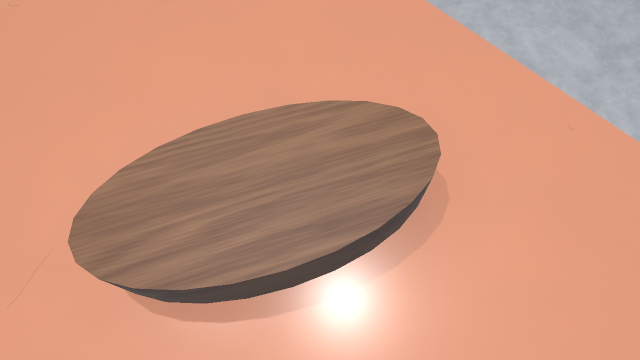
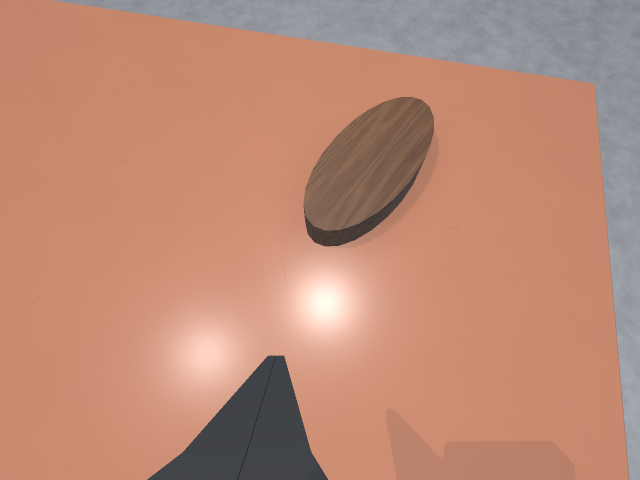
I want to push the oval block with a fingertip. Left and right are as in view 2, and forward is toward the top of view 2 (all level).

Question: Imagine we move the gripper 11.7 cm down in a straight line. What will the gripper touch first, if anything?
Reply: Nothing
